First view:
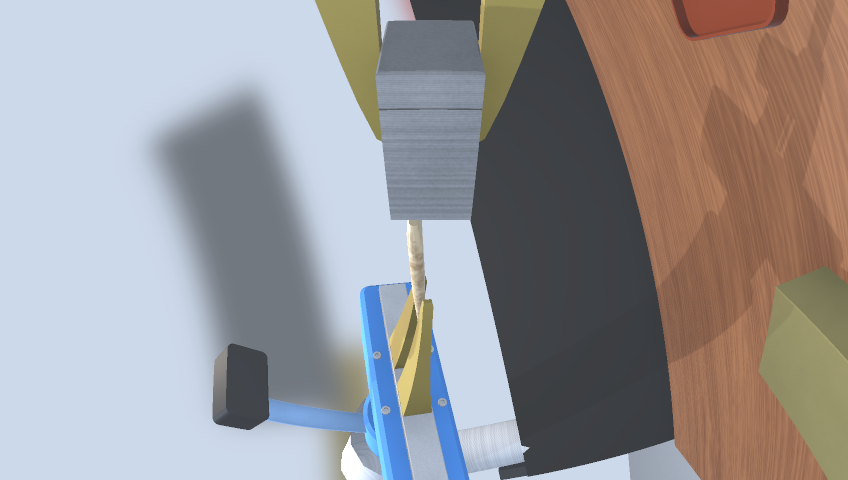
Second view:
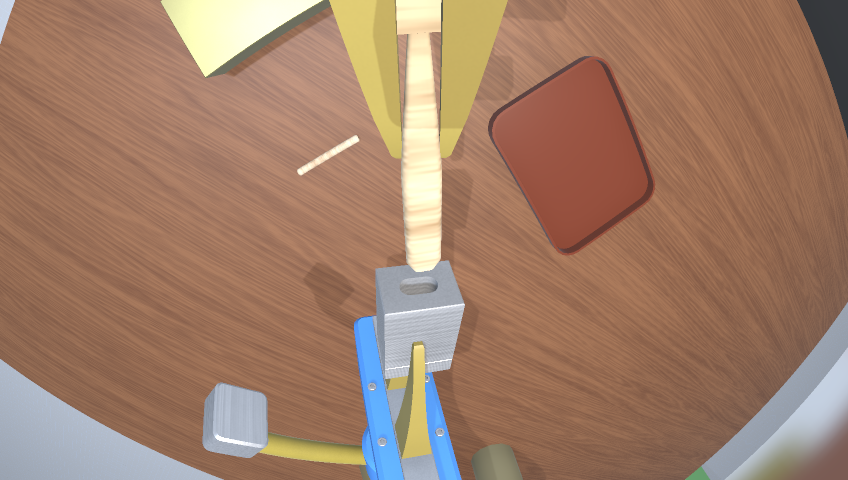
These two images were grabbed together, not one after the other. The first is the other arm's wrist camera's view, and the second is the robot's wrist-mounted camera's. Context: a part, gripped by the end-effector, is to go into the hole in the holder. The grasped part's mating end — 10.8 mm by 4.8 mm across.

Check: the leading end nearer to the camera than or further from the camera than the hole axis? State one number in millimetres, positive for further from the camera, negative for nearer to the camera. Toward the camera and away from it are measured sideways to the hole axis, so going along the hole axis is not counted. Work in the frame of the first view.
0

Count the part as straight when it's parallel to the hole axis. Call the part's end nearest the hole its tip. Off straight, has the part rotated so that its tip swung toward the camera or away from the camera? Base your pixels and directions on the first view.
Away from the camera

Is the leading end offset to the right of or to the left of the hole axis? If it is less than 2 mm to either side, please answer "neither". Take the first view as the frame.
Left

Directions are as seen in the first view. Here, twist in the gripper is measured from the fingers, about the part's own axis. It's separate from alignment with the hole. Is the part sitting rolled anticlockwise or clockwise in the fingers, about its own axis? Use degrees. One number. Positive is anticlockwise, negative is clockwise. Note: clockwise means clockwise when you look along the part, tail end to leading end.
11.9
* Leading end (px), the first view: (413, 218)
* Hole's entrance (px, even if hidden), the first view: (430, 184)
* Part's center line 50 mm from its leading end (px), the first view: (420, 305)
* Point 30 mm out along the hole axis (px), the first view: (430, 246)
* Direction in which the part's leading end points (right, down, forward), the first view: [-0.04, -0.67, -0.74]
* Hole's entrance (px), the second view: (418, 285)
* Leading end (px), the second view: (423, 267)
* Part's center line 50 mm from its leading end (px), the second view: (420, 121)
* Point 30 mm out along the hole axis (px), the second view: (424, 219)
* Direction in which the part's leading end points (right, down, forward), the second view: [0.02, 0.74, 0.67]
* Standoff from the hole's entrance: 15 mm
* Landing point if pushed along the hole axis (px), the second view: (420, 297)
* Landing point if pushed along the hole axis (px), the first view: (412, 185)

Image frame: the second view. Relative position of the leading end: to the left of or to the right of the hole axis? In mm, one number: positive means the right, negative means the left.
1

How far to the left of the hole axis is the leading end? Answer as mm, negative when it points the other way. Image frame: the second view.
-1

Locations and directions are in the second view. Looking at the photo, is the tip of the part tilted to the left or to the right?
To the right.
